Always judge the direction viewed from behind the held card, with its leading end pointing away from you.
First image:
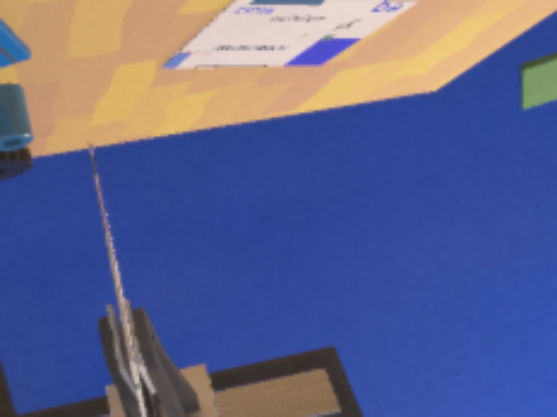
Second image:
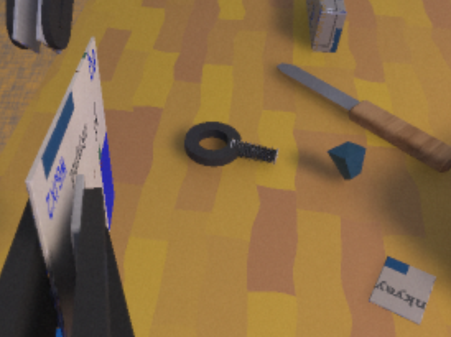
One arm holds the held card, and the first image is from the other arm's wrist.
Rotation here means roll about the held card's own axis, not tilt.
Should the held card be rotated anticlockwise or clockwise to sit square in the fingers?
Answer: clockwise
